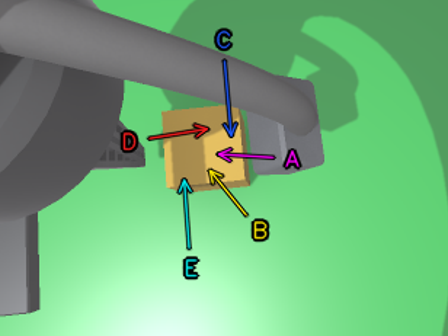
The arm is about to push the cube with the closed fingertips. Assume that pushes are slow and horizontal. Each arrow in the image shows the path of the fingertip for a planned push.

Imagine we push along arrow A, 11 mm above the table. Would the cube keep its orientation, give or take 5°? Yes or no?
Yes
